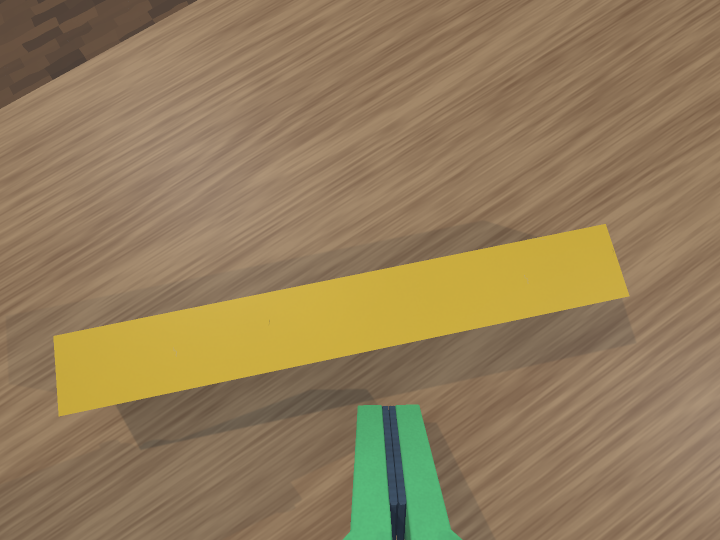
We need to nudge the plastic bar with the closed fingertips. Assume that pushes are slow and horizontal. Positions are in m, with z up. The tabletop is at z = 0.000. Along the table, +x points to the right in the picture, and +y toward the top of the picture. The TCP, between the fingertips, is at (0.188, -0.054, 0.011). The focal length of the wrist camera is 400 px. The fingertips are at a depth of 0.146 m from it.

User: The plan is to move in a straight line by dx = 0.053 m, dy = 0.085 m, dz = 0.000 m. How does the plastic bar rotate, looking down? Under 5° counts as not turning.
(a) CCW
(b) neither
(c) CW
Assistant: a

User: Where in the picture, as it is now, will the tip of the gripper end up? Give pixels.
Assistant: (516, 200)

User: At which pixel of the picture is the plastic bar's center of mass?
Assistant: (345, 318)

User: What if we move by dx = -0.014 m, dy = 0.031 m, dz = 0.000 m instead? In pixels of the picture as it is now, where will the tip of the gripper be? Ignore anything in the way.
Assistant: (350, 336)

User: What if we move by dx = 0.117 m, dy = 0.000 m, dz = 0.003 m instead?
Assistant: (717, 424)

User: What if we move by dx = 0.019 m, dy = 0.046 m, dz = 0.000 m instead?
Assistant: (435, 295)

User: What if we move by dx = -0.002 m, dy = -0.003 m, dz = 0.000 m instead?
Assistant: (383, 432)
